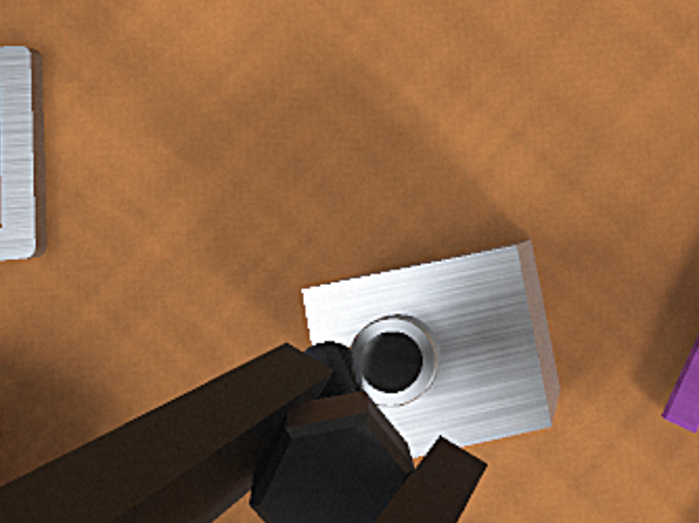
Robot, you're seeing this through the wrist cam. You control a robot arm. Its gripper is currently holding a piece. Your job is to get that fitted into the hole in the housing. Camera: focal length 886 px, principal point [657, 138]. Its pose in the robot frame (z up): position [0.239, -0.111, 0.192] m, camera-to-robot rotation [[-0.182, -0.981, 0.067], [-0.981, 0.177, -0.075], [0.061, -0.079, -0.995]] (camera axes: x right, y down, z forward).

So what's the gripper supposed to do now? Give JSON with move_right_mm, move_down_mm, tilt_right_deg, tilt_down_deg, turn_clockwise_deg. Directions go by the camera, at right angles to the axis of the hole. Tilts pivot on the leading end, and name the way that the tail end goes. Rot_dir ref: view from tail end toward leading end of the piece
{"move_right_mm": 9.0, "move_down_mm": -0.1, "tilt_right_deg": -18, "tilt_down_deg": -7, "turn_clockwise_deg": 0}
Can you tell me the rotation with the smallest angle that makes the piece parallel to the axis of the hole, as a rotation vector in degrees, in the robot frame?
[-16, 10, 0]
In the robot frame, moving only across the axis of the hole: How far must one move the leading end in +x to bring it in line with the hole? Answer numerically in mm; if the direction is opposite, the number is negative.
-1.5
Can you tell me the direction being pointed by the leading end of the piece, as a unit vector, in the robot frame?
[0.17, 0.28, -0.94]
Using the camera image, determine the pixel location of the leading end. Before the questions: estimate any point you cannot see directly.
[327, 369]
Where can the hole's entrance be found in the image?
[391, 362]
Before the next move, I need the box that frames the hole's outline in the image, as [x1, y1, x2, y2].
[360, 331, 422, 393]
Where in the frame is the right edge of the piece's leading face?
[357, 366]
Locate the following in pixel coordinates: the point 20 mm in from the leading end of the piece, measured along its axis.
[329, 409]
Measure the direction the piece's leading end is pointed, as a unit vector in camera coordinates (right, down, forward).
[-0.37, -0.04, 0.93]
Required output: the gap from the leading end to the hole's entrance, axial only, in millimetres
5.8
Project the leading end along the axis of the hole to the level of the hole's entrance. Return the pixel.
[337, 363]
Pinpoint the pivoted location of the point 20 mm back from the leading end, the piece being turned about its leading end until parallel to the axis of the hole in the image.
[283, 395]
